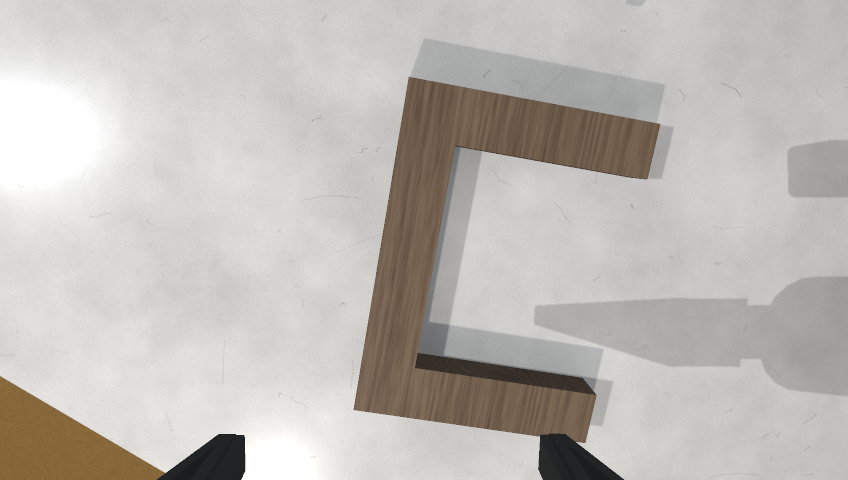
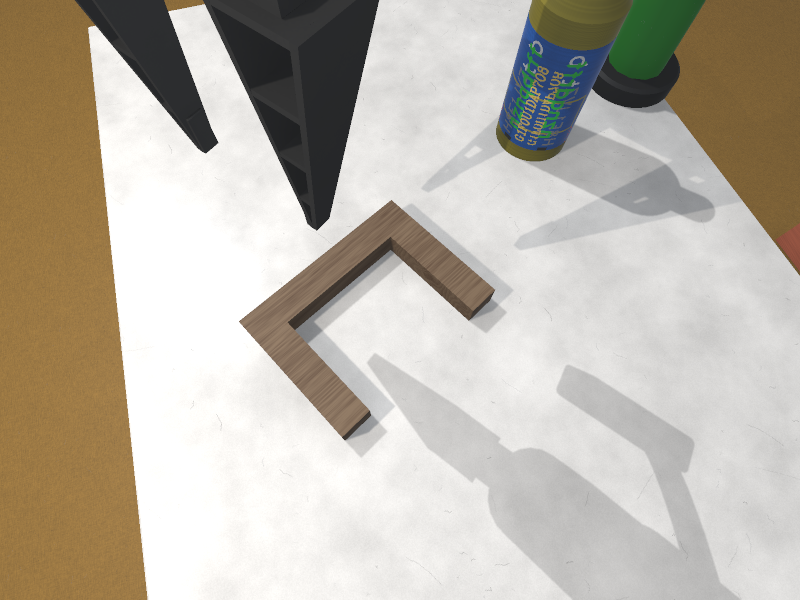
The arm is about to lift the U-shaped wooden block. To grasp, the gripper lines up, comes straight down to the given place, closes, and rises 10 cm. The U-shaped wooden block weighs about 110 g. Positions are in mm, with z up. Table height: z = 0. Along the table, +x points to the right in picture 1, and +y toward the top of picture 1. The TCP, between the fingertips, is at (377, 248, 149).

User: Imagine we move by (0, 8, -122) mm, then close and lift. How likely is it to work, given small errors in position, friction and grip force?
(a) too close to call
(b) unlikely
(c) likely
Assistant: b

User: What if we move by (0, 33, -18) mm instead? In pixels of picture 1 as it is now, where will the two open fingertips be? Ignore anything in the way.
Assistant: (257, 300) and (526, 303)

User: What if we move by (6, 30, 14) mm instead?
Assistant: (250, 353) and (588, 355)

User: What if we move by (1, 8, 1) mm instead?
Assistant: (247, 422) and (544, 422)

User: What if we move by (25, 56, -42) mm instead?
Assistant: (357, 206) and (590, 210)
